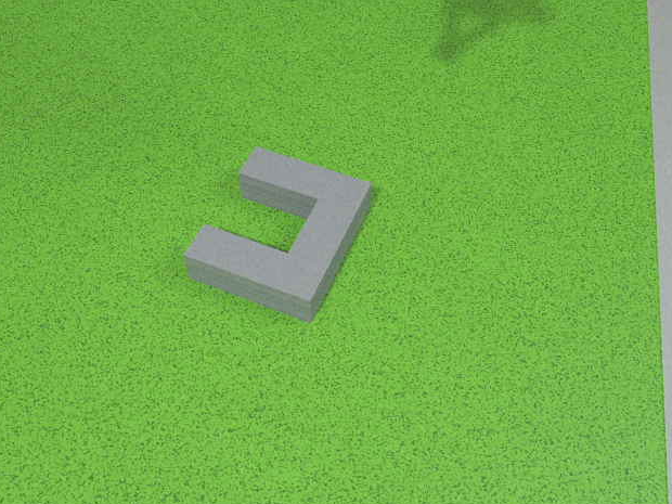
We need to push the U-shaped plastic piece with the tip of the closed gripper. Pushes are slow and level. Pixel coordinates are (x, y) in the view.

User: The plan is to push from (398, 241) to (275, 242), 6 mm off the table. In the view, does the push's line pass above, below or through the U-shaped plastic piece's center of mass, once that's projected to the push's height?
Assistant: Through it

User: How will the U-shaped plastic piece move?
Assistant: It slides along with almost no turn.
